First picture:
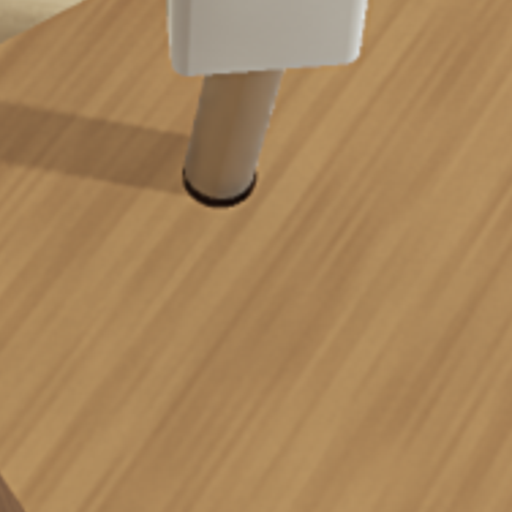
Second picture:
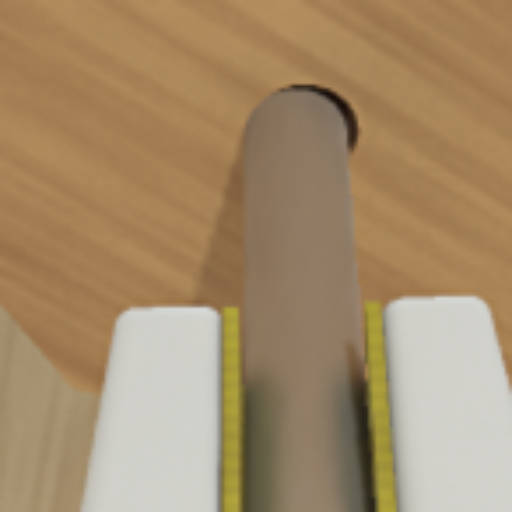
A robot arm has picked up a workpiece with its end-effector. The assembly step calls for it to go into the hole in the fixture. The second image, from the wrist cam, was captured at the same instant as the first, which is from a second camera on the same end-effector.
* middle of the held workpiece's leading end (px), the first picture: (219, 168)
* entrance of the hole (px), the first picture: (219, 175)
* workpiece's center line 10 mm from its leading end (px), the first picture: (232, 116)
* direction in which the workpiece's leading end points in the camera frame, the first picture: [-0.14, 0.61, 0.78]
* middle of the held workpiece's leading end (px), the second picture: (295, 136)
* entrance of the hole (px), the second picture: (303, 132)
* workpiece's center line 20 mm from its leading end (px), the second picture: (300, 271)
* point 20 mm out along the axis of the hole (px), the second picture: (310, 293)
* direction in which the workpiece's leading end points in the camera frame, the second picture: [-0.01, -0.55, 0.84]
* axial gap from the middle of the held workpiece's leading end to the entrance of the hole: 0.6 mm
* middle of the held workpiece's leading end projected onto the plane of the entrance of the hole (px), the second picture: (295, 132)
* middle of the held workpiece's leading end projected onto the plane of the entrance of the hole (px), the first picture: (218, 170)
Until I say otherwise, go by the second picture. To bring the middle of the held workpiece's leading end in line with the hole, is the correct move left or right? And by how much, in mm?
0.6 mm right
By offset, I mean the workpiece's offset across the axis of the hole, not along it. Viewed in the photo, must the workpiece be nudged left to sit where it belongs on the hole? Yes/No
No
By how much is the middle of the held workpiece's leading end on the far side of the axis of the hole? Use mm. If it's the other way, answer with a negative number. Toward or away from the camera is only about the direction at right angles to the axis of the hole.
0.0
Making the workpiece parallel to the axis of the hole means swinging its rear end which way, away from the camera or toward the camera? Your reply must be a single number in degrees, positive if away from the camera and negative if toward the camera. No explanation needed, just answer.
6
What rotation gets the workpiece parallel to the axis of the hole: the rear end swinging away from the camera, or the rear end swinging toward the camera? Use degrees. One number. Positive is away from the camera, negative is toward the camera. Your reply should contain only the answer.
6
